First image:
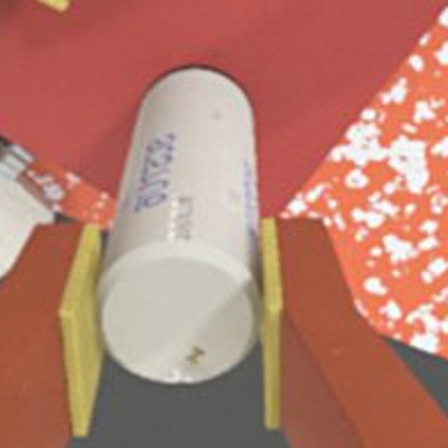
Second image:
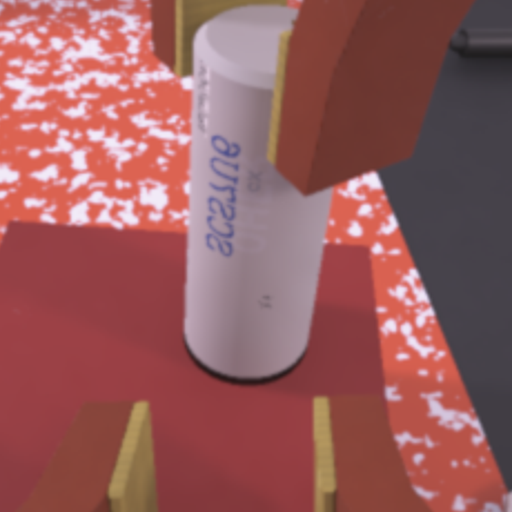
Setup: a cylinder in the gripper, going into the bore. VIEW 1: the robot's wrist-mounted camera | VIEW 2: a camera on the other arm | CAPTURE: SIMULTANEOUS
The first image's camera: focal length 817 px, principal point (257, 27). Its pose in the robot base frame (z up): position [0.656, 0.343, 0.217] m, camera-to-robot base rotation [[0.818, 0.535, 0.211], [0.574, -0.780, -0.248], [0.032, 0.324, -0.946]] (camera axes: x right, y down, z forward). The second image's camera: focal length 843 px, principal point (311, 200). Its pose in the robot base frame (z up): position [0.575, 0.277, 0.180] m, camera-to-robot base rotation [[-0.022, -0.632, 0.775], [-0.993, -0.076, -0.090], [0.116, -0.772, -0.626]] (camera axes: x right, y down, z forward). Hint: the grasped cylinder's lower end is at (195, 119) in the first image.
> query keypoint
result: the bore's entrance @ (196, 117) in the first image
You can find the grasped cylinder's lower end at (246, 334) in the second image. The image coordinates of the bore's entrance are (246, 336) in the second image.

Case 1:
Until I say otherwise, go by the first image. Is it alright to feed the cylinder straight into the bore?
Yes. It's lined up and straight, so guide it straight in.
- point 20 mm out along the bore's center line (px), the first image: (192, 159)
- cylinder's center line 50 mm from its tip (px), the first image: (184, 244)
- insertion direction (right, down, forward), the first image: [-0.03, -0.32, 0.95]
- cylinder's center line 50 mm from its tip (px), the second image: (266, 139)
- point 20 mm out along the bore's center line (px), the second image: (253, 267)
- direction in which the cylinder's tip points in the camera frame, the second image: [-0.12, 0.77, 0.63]
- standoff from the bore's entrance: 0.7 mm
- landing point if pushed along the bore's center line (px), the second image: (246, 336)
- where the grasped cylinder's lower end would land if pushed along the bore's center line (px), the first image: (196, 117)
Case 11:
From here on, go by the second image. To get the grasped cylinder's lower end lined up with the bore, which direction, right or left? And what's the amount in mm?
0.0 mm
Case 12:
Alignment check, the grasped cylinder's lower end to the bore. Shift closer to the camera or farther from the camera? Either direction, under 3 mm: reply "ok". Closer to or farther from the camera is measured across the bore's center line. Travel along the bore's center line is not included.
ok
